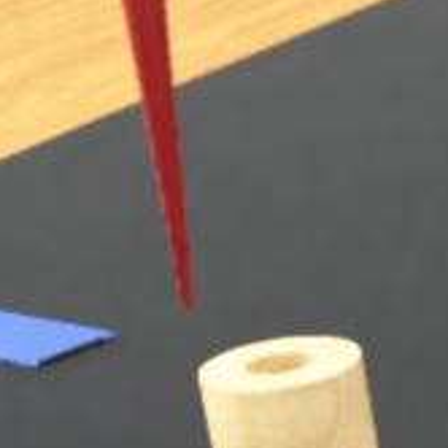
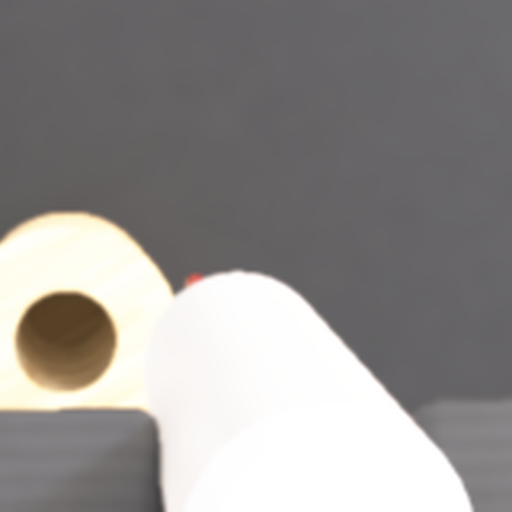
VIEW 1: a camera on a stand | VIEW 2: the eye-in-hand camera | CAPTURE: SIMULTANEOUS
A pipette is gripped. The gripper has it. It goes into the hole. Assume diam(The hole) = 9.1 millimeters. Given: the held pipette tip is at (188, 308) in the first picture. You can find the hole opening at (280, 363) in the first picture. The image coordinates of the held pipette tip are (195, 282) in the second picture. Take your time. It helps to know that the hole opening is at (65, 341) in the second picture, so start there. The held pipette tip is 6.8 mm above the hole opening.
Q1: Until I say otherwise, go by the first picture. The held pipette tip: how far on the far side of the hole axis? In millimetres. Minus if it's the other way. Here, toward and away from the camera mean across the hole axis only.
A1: 7
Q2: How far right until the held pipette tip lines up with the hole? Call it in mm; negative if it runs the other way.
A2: 10
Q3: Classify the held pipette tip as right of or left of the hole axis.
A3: left
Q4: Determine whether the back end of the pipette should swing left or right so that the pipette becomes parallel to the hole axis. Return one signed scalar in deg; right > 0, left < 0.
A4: -3
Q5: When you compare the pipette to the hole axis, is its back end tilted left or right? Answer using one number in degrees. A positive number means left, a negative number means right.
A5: -3
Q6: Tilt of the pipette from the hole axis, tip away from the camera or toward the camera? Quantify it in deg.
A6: toward, 1°
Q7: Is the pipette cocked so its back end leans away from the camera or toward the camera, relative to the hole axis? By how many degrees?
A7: away, 1°
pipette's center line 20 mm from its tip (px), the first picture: (165, 152)
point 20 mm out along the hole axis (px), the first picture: (251, 209)
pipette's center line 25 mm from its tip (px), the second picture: (211, 316)
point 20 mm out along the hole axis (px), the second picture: (65, 361)
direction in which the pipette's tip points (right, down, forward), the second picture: [-0.14, 0.01, 0.99]
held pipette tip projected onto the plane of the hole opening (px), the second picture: (190, 278)
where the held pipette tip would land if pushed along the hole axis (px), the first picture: (198, 358)
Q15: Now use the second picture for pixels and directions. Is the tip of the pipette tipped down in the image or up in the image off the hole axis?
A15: up
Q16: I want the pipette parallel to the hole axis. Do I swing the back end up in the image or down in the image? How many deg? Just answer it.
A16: up, 3°
